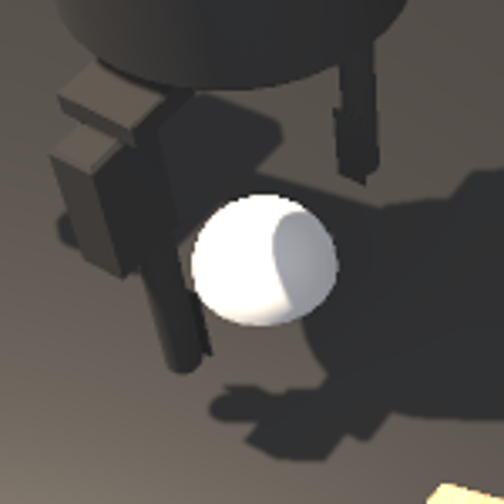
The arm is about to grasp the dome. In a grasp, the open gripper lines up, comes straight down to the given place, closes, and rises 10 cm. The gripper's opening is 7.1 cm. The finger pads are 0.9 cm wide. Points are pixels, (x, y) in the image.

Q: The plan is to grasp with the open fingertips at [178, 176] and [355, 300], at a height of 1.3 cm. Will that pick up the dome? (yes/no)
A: no
